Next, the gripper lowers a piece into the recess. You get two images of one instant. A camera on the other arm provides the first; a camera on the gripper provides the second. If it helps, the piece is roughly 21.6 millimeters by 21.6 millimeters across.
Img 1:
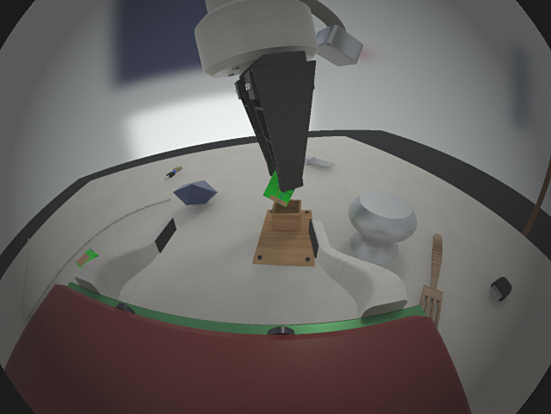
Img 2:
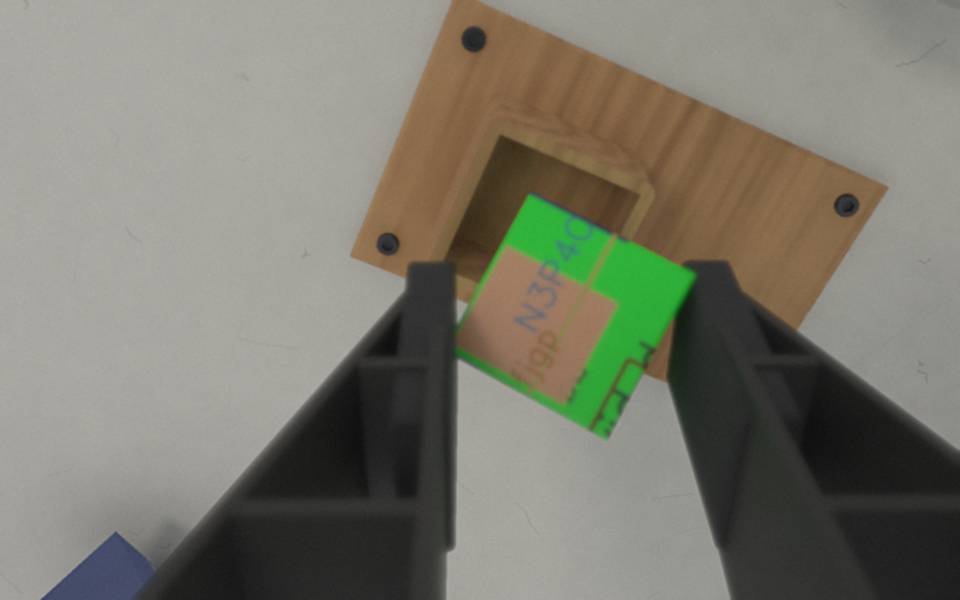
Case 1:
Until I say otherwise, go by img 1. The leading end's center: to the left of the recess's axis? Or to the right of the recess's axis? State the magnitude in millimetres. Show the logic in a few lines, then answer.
Leading end at [275, 199], recess at [286, 206]
Gap along the axis ≈ 12.8 mm
Pushed straight in, it lands at [276, 211]
Its miss has a component of 10.8 px left
Scale that way ≈ 1.07 px/mm
Offset = 10.8 / 1.07 = 10.1 mm
Final answer: 10.1 mm left

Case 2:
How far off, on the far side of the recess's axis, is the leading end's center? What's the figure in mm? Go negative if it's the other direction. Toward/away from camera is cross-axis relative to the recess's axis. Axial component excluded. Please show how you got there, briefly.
Img 1: leading end at [275, 199], recess at [286, 206]
Img 2: leading end at [575, 339], recess at [538, 232]
Let g be the gap along the axis, d the offset away from img 1's camera, and s the offset to the right in img 1
s ≈ -10.1 mm
In img 1 it looks 6.5 mm out along the axis: 0.86 g + 0.51 d + 0.02 s = 6.5
In img 2 it looks 3.7 mm across the axis (right is positive): -0.91 d + 0.41 s = 3.7
Solving: g = 12.9 mm, d = -8.6 mm
Final answer: -8.6

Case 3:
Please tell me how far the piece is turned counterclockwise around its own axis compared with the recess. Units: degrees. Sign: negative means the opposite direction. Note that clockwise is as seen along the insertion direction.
-3

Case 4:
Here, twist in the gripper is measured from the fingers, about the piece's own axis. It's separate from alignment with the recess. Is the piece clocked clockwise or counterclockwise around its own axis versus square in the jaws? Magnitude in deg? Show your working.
Across its leading end, its midline runs from [264, 193] to [286, 204]
Square in the fingers, that would run from [265, 195] to [285, 203]
So it's rolled about 29° clockwise
Final answer: 29° clockwise

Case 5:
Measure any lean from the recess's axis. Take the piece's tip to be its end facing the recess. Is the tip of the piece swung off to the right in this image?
No.

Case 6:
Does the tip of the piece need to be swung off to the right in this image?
Yes.
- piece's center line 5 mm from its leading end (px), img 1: [278, 194]
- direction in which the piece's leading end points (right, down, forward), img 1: [-0.44, 0.87, 0.22]
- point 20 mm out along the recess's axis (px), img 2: [544, 283]
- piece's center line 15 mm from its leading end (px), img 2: [572, 327]
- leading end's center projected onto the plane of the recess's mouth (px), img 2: [569, 303]

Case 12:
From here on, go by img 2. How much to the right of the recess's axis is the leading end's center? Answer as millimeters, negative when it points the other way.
3.3

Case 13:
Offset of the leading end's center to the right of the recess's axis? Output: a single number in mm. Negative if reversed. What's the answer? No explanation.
3.3
